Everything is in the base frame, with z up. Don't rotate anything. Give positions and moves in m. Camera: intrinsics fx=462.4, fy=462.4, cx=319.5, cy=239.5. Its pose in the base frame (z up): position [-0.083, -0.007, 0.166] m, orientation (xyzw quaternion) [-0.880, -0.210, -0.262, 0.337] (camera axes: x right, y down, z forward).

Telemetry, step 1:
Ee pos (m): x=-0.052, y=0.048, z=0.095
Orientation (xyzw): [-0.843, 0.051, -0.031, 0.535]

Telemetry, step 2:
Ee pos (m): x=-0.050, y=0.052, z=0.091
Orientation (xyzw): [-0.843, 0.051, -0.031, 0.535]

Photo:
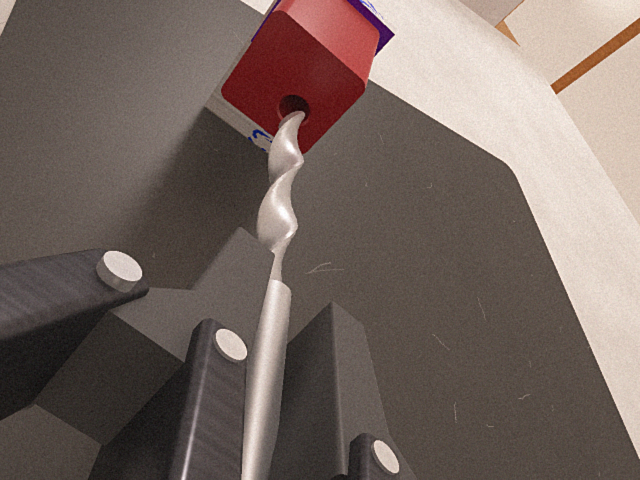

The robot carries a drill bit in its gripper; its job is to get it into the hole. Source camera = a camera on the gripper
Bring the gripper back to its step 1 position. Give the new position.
x=-0.052, y=0.048, z=0.095
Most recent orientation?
[-0.843, 0.051, -0.031, 0.535]
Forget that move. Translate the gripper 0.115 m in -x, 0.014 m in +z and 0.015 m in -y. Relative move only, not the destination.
x=-0.115, y=-0.015, z=0.014
